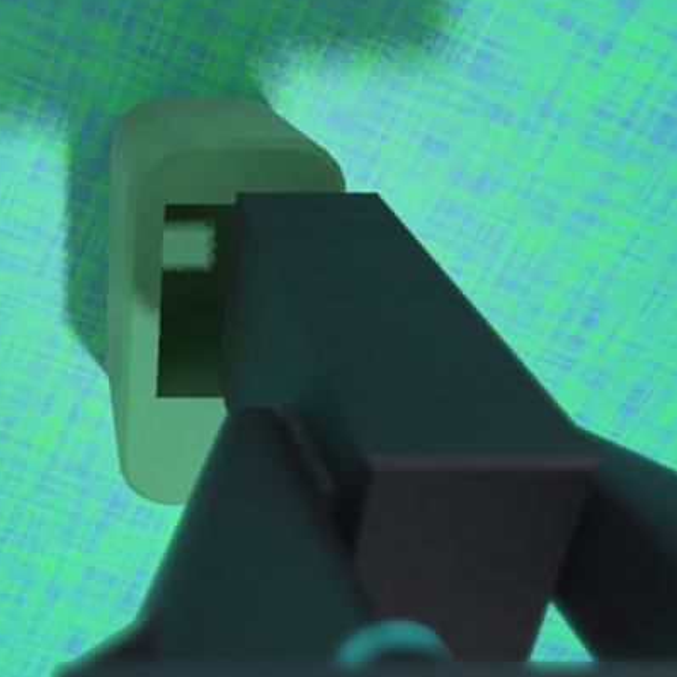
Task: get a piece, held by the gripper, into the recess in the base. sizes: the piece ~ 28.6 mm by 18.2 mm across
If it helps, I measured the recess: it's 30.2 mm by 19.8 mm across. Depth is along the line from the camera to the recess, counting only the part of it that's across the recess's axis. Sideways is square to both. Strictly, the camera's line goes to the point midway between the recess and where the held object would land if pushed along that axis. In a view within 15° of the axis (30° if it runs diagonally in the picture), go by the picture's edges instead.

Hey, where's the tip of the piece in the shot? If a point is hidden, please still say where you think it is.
[291, 288]
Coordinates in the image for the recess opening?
[227, 305]
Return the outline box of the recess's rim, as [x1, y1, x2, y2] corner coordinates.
[155, 204, 306, 398]
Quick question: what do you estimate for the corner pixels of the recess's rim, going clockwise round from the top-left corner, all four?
[164, 204], [306, 204], [285, 398], [155, 398]
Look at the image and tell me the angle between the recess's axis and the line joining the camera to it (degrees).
23
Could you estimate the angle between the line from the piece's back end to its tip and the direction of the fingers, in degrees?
6
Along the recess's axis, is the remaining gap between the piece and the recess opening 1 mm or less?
no
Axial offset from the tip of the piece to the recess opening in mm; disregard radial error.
6.6 mm
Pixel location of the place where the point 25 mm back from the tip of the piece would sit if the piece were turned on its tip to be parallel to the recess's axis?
[344, 363]
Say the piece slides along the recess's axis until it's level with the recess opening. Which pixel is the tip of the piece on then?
[281, 273]
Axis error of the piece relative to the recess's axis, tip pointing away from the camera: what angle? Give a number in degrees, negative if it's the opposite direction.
-5
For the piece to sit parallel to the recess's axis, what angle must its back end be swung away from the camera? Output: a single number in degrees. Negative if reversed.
-5
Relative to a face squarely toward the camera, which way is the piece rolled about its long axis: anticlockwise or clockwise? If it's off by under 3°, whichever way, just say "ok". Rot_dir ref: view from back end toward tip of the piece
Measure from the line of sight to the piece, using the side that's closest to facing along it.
clockwise
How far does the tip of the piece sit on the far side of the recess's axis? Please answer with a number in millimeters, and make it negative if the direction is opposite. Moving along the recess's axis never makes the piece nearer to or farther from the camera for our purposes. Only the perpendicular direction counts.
-0.3
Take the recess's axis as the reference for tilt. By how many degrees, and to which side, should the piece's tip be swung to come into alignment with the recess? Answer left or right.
4 degrees, left
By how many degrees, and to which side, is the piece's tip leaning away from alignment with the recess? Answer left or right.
4 degrees, right
